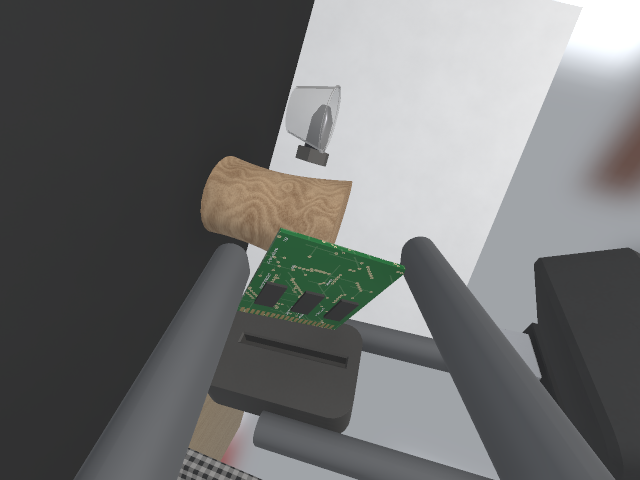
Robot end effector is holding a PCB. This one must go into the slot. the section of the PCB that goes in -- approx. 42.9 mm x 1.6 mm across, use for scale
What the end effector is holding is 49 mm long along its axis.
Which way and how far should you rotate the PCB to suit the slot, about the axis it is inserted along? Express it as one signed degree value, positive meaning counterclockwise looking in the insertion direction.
-16.6°

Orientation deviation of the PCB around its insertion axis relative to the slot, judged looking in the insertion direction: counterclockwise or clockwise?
counterclockwise
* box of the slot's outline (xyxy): [239, 333, 346, 366]
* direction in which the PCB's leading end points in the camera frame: [-0.44, 0.59, 0.68]
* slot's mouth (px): (292, 349)
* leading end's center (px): (288, 319)
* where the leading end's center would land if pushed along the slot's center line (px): (290, 333)
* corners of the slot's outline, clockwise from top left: (243, 333), (346, 357), (344, 366), (239, 341)

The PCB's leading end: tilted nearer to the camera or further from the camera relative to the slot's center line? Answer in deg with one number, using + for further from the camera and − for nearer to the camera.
12.5

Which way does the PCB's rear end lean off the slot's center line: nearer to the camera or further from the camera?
nearer
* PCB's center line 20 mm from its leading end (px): (308, 296)
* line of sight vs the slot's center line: 28.1 degrees
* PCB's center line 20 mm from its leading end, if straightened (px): (284, 288)

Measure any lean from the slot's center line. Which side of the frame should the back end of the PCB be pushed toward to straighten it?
Left

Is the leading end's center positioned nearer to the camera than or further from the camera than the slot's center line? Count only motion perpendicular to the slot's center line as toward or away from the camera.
further

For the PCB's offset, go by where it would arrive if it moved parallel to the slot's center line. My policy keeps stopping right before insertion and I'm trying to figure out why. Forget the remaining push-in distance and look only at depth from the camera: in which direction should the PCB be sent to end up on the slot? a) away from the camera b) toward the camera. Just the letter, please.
b
